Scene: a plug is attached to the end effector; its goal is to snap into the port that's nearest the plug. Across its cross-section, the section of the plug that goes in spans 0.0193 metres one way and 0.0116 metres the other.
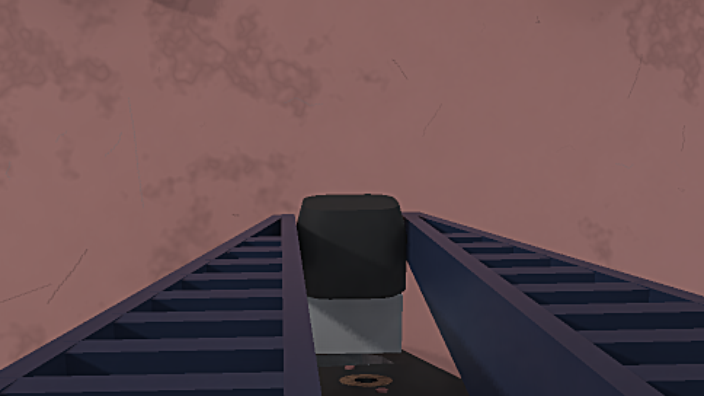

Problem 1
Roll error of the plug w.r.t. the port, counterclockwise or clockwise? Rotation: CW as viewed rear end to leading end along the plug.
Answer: Clockwise

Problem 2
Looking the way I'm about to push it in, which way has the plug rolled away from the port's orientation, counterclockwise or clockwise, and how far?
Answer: Clockwise, 10°.

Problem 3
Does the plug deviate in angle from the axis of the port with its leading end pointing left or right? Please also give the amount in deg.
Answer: 1° left

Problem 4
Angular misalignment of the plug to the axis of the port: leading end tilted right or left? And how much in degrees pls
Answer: 1° left

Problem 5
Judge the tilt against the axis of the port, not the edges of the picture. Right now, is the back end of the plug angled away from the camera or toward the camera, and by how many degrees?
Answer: Toward the camera, 14 degrees

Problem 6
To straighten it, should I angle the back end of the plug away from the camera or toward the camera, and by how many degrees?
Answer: Away from the camera, 14 degrees

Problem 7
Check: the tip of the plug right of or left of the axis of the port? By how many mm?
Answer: 2.4 mm right

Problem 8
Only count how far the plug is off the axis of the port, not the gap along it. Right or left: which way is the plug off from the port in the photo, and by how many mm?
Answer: Right, 2.4 mm

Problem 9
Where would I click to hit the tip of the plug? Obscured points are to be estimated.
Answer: [349, 342]

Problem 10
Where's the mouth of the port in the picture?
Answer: [337, 359]

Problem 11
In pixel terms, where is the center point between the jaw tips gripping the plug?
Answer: [346, 227]

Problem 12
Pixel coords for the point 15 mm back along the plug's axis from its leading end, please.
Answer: [349, 272]

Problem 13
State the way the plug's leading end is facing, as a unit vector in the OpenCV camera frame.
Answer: [0.02, 0.97, 0.24]

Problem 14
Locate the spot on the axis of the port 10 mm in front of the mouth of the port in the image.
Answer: [337, 311]

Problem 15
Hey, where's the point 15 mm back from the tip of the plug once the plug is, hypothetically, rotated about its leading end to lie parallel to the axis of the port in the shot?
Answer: [347, 269]

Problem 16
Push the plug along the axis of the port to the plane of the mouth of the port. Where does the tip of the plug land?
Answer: [349, 359]

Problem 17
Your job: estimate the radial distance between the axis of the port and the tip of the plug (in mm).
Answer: 2.4
